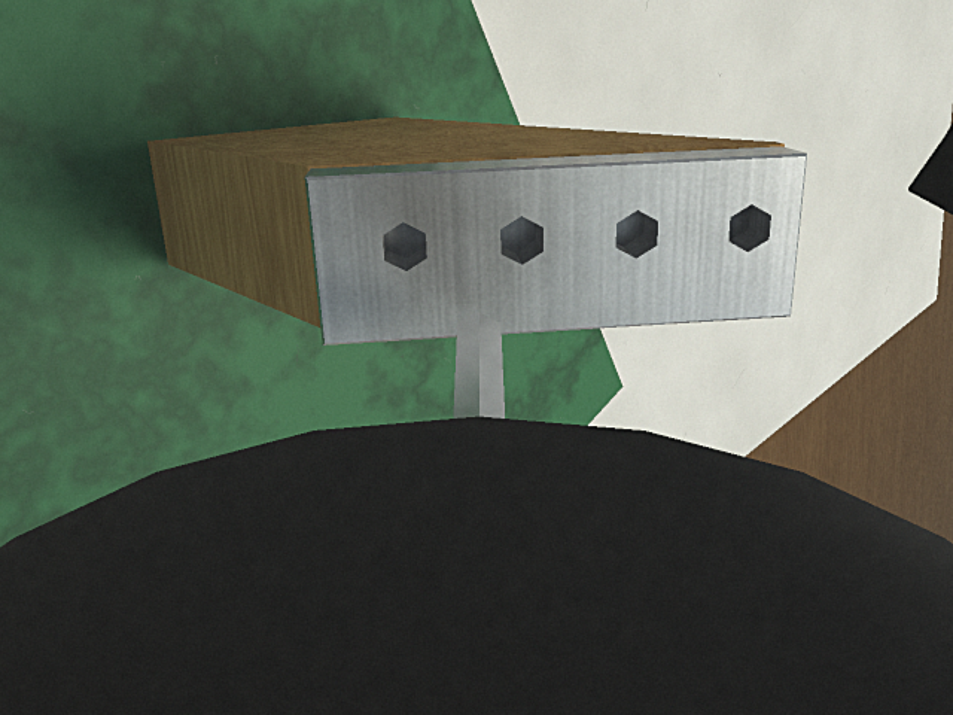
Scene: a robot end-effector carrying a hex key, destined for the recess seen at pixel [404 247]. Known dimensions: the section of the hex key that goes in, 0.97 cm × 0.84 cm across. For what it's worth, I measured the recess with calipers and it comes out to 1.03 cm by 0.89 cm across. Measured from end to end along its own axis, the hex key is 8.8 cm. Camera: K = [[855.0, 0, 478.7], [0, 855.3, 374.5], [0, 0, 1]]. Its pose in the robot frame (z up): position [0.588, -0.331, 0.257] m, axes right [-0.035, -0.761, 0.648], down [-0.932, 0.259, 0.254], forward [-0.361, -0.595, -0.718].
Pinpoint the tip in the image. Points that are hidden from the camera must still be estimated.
[479, 332]
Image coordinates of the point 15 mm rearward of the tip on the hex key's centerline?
[479, 373]
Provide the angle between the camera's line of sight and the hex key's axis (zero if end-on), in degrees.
29
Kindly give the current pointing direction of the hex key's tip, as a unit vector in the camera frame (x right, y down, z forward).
[0.00, -0.53, 0.85]
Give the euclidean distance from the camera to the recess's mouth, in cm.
17.8 cm
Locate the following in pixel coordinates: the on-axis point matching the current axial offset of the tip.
[405, 265]
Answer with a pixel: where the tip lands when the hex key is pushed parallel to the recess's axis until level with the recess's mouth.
[472, 308]
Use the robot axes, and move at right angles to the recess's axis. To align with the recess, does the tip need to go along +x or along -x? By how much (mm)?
14.1 mm +x
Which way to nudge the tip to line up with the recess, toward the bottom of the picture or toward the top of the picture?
up
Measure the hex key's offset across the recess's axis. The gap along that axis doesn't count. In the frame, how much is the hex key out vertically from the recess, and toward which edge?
13.6 mm, toward the bottom edge
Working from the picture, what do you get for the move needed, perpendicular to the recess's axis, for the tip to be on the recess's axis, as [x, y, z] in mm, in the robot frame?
[14.1, 11.0, -7.8]
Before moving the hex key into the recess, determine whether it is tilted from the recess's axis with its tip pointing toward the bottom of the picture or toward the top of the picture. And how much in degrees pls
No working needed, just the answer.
11 degrees up
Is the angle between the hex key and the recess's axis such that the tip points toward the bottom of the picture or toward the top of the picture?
up
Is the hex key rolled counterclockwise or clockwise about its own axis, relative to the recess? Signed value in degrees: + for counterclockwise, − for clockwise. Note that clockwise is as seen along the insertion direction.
-1
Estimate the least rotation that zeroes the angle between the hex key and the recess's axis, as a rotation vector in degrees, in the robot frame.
[5, 9, -6]
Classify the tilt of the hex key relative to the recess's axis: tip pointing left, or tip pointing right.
right
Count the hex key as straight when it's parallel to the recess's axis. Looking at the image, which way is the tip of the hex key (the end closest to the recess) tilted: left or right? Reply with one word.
right
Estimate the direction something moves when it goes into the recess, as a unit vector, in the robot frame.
[0.00, -0.58, -0.82]
